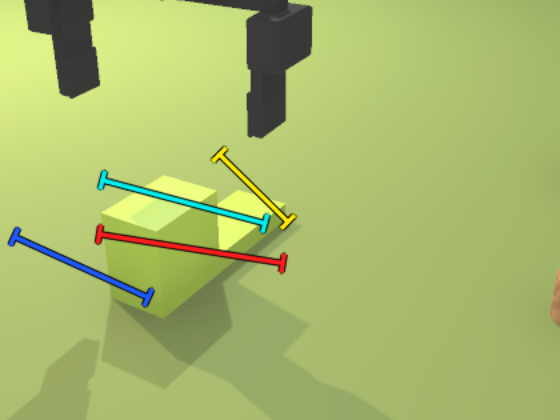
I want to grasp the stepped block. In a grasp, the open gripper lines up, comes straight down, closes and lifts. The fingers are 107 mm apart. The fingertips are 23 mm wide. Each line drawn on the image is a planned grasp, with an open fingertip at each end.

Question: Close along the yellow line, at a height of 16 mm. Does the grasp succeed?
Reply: No.
